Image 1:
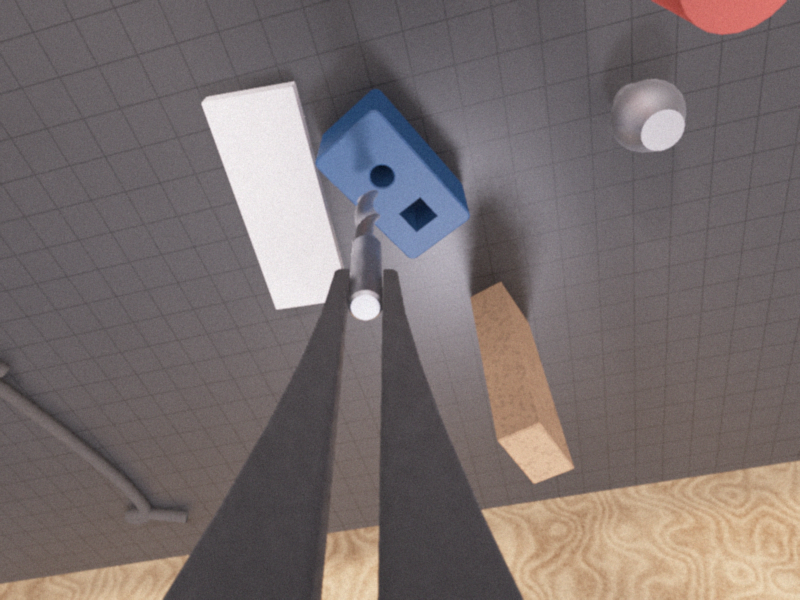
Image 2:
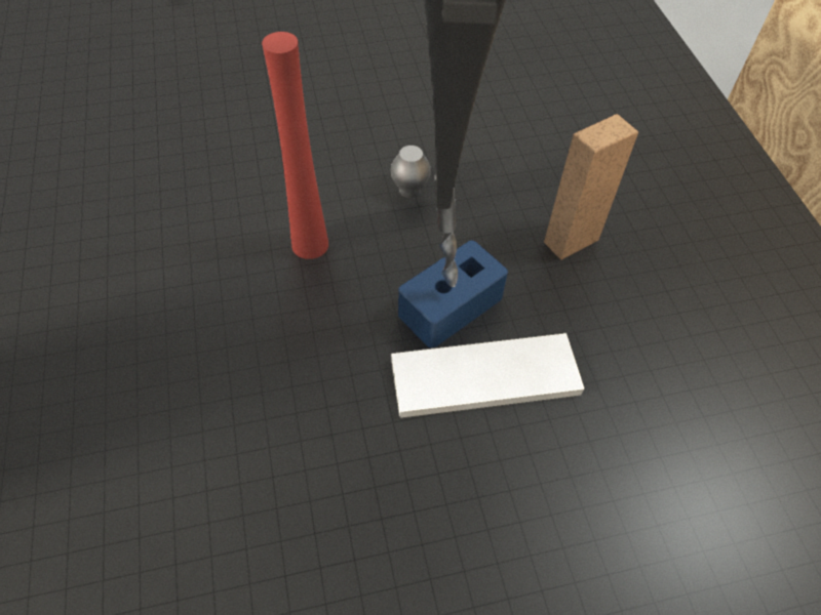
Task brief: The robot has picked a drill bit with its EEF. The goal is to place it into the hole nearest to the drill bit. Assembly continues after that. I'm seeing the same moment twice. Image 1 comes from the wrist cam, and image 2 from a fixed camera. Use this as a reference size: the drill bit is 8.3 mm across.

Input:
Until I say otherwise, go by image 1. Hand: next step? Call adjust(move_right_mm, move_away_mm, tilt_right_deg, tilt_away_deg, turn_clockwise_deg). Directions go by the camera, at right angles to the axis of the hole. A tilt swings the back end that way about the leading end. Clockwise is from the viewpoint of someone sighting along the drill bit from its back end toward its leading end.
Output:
adjust(4.5, -3.1, -1, 6, 0)
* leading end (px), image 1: (368, 197)
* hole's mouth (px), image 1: (382, 176)
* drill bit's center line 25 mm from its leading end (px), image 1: (367, 225)
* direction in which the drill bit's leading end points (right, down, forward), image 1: [-0.03, -0.50, 0.86]
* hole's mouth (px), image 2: (443, 286)
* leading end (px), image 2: (450, 281)
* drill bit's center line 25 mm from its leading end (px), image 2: (448, 249)
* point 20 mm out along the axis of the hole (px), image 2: (445, 262)
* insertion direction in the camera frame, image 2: [-0.02, 0.57, 0.82]
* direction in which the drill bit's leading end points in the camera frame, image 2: [0.08, 0.59, 0.80]
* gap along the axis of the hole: 10.5 mm
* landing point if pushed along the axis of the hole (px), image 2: (448, 293)
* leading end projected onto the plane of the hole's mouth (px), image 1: (368, 184)
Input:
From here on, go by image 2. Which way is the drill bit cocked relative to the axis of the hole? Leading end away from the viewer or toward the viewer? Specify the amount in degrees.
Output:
1° toward
